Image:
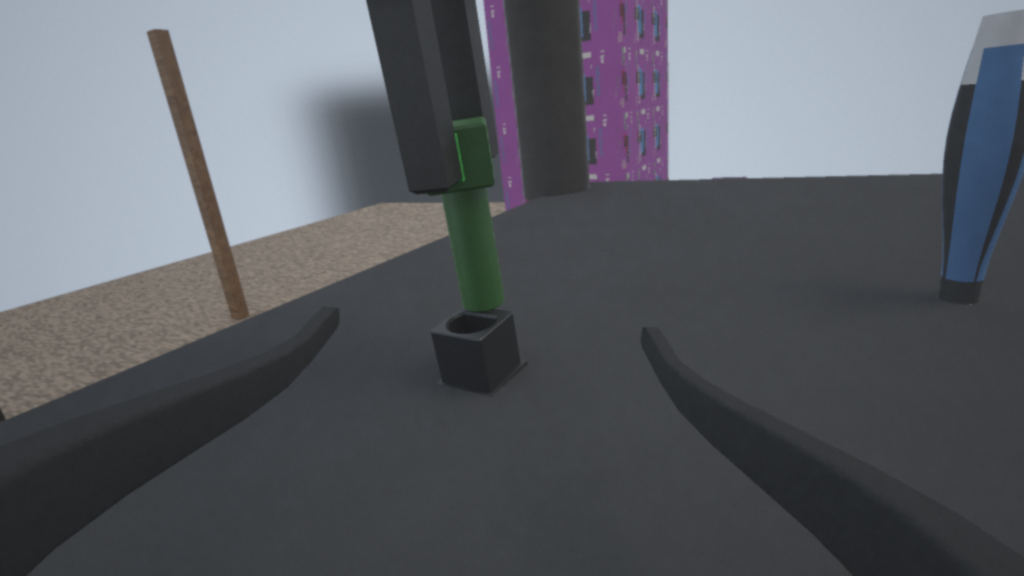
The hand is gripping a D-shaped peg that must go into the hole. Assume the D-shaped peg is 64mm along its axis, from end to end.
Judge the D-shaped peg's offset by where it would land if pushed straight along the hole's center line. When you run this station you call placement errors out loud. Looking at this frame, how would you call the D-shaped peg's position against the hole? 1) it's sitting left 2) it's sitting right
2

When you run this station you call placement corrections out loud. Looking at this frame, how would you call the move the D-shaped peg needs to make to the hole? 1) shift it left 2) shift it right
1

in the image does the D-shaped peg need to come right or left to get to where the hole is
left

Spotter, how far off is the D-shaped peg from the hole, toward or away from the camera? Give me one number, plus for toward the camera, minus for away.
-11.9 mm

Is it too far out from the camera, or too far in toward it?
Too far out from the camera, 11.9 mm.

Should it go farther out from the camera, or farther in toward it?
Farther in toward the camera, 11.9 mm.

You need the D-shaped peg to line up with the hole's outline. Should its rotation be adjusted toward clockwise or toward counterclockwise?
It should be adjusted toward clockwise.
